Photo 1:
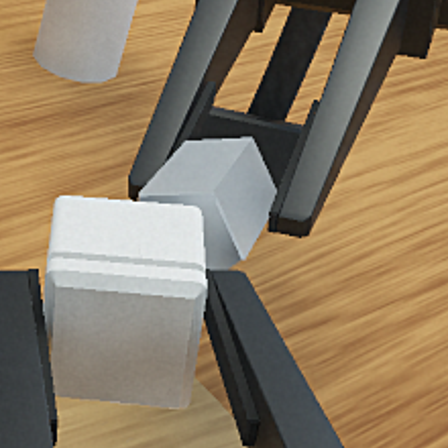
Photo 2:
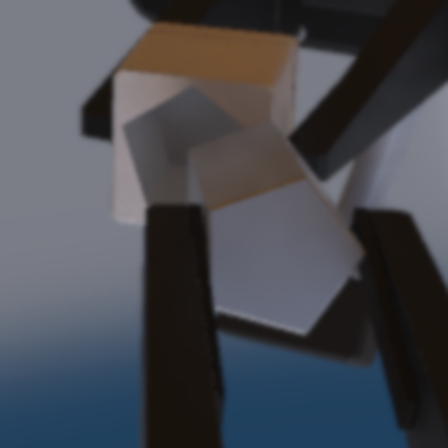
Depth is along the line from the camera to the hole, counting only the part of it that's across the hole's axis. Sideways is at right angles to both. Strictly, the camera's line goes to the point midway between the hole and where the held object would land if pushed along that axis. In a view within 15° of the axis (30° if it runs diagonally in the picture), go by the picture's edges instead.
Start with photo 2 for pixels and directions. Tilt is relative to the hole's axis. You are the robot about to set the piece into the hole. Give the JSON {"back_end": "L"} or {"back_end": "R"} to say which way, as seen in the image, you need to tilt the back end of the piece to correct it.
{"back_end": "L"}
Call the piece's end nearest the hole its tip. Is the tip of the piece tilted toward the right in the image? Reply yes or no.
no
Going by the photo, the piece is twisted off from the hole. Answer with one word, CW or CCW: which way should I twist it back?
CCW
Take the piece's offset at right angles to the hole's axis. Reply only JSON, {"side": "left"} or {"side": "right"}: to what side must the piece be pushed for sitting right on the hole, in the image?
{"side": "left"}
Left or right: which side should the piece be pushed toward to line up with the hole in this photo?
left
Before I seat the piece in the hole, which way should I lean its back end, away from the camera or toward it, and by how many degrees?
Away from the camera, by 17 degrees.
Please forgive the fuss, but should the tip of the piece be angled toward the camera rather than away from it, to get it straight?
Yes
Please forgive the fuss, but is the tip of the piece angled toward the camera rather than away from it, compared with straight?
No
